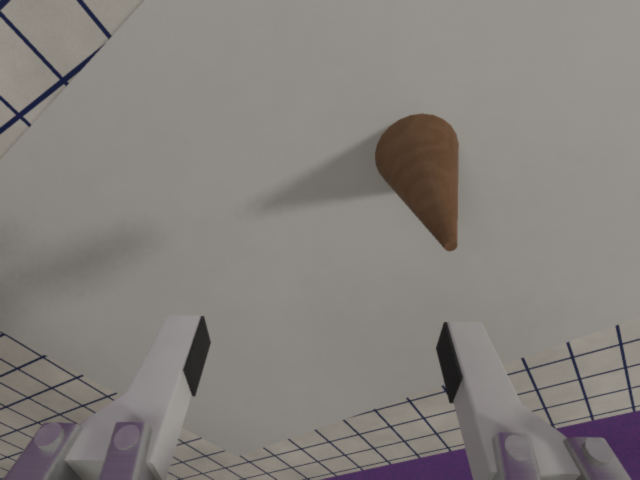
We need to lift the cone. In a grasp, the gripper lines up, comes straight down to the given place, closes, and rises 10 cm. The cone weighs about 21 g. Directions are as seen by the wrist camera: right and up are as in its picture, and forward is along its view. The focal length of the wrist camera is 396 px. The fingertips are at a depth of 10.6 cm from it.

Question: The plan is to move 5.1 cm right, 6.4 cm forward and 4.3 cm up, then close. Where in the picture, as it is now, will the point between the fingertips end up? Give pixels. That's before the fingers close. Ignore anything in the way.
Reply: (440, 198)

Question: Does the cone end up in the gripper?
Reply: Yes.
